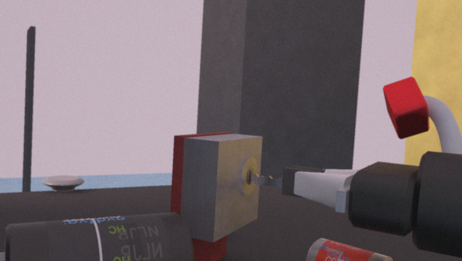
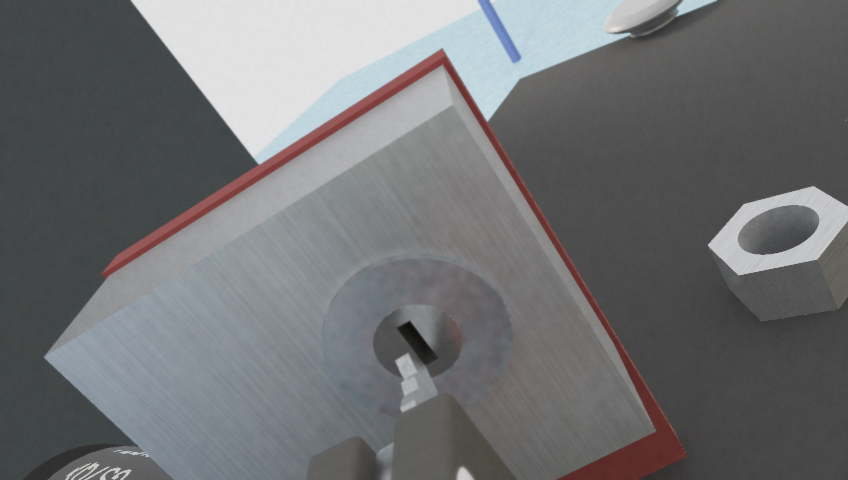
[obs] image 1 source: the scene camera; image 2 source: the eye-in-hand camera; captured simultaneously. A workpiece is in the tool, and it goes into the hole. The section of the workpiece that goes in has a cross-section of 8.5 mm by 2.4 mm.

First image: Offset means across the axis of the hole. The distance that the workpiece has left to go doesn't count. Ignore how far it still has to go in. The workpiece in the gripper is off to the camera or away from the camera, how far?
To the camera, 1.2 mm.

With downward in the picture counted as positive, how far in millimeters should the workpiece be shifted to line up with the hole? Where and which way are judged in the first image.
-1.7 mm

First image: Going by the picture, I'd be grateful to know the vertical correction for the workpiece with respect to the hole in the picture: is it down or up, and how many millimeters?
Up, 1.7 mm

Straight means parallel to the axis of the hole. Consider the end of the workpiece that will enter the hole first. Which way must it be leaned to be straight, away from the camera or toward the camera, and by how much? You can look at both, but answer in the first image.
Away from the camera, 2.9°

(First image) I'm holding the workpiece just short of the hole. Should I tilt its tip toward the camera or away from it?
Away from the camera.
